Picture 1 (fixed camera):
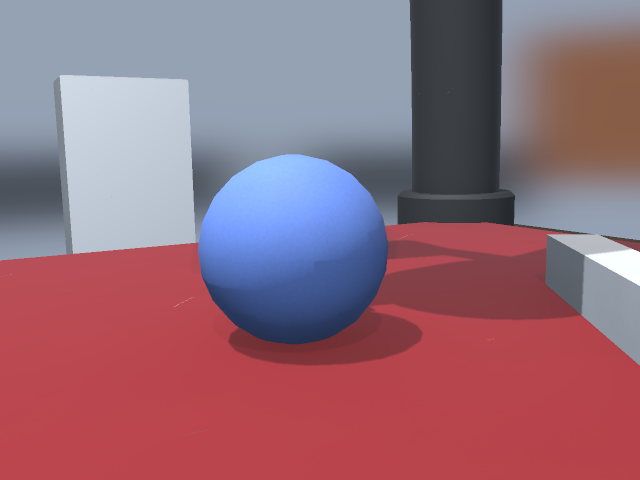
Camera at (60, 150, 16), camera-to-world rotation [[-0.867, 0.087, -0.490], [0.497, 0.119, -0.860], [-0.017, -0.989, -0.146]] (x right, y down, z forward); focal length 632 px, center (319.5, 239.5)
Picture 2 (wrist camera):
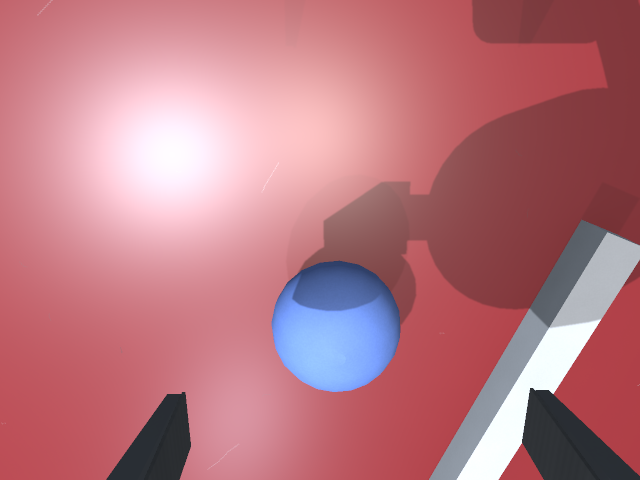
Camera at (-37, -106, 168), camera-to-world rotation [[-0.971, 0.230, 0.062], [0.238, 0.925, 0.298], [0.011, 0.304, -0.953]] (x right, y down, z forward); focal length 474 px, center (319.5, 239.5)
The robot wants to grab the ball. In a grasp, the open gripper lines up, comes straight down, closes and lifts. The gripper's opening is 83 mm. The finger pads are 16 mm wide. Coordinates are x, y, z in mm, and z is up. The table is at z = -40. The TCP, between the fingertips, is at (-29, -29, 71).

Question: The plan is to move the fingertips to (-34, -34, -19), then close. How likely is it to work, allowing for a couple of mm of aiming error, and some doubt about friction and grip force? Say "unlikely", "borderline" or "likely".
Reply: borderline

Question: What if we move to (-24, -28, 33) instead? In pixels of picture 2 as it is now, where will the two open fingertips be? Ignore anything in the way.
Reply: (206, 347) and (463, 344)

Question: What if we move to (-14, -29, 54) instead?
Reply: (152, 390) and (446, 387)

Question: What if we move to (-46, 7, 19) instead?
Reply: (298, 394) and (522, 392)

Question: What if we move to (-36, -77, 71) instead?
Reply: (148, 231) and (534, 228)

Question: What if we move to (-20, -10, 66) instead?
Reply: (183, 473) and (494, 470)

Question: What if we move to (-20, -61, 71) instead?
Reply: (106, 312) and (471, 309)
